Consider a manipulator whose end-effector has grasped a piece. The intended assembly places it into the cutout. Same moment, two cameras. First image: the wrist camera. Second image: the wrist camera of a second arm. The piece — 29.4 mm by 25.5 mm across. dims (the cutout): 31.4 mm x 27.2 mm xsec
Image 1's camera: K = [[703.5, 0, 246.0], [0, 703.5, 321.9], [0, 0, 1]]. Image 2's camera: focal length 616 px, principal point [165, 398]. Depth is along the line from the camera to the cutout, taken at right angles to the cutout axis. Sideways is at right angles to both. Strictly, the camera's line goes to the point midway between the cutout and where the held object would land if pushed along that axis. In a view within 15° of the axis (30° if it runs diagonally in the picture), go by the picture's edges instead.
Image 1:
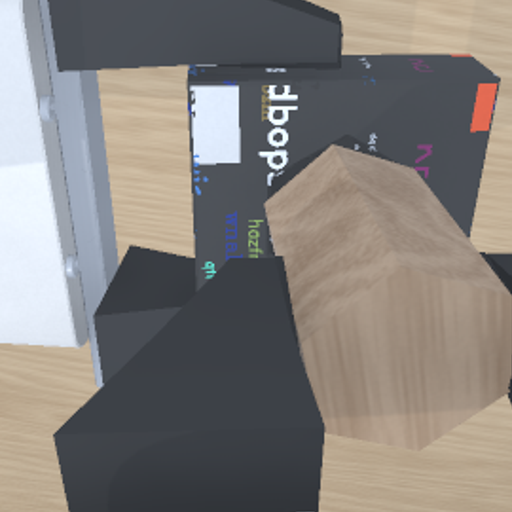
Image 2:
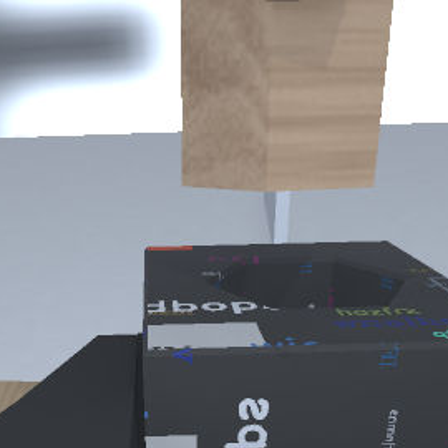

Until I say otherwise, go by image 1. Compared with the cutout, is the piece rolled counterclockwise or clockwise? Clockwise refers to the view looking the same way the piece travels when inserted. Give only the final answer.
counterclockwise

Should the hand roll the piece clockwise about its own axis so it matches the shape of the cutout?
yes

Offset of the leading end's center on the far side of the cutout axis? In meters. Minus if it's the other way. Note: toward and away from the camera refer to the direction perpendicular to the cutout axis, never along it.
-0.0060

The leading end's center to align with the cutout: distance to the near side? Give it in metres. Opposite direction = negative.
-0.0060

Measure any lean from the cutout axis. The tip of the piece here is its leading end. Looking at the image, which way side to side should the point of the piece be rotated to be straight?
Right

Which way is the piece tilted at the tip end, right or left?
Left

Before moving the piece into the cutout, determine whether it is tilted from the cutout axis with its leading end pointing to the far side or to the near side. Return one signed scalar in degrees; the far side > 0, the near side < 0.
-1.0

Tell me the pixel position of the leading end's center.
[344, 225]

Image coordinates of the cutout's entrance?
[340, 217]

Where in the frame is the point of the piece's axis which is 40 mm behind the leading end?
[409, 365]

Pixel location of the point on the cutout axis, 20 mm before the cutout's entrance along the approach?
[358, 268]

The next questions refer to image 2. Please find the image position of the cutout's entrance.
[307, 279]

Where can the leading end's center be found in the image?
[280, 182]

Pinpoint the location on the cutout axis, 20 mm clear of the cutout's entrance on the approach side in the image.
[319, 142]

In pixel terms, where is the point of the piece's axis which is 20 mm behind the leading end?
[288, 21]

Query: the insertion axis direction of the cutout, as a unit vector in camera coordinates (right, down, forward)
[0.02, 0.90, 0.44]

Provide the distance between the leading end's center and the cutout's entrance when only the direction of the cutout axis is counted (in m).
0.0149 m

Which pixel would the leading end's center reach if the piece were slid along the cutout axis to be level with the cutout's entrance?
[274, 283]

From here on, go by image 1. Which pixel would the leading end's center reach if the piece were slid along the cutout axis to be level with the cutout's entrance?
[332, 190]

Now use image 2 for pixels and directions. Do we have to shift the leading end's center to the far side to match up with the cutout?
yes

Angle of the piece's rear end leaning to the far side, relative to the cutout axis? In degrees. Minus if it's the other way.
2.7
